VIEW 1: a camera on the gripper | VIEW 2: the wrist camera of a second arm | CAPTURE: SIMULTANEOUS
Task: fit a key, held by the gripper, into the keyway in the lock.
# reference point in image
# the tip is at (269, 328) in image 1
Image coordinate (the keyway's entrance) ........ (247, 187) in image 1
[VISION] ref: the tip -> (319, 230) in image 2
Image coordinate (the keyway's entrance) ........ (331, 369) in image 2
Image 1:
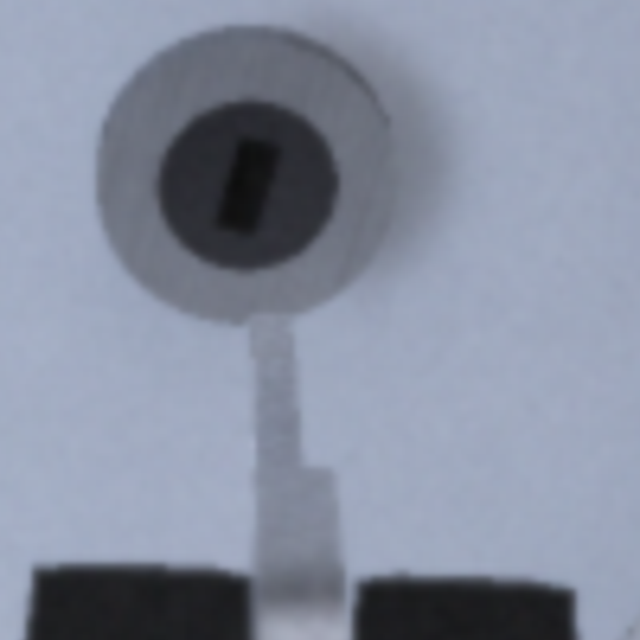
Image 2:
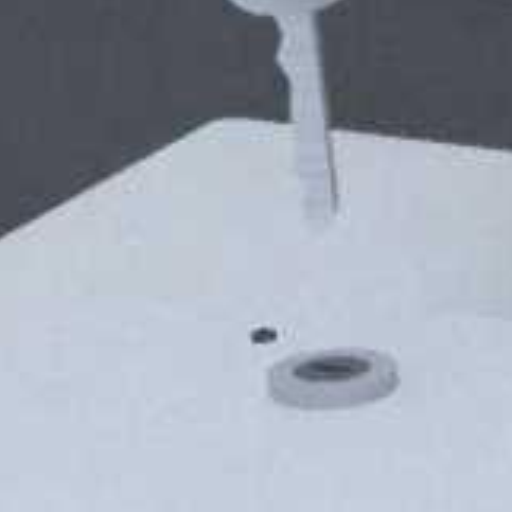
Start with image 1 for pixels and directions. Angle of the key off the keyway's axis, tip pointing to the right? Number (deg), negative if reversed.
2
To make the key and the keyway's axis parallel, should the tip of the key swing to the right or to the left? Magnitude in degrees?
2 degrees left
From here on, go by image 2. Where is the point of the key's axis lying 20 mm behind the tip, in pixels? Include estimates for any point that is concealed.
(303, 98)
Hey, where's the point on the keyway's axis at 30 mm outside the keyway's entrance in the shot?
(315, 179)
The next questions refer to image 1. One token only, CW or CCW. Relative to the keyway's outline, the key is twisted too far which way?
CCW
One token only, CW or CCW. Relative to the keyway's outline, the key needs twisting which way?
CW
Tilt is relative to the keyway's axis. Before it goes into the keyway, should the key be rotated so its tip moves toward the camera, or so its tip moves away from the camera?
It should be rotated so its tip moves toward the camera.
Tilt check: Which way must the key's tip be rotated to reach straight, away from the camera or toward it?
The tip must be rotated 2° toward the camera.
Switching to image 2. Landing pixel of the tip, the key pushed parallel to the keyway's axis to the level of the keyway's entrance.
(331, 369)
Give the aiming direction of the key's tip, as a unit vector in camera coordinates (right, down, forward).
[0.11, 0.93, 0.34]
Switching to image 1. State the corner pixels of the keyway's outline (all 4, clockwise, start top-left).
(240, 136), (283, 146), (254, 237), (213, 227)
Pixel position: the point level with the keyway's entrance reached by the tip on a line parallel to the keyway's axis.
(246, 187)
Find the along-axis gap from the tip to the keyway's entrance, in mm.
22
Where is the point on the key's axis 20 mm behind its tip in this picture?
(278, 484)
